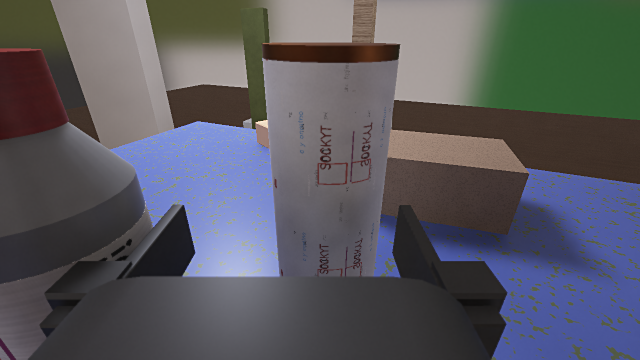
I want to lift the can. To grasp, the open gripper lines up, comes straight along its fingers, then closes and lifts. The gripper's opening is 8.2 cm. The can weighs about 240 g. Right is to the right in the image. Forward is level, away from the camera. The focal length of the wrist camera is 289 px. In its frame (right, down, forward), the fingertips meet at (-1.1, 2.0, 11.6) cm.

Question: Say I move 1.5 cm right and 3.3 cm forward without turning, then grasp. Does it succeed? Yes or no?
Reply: Yes
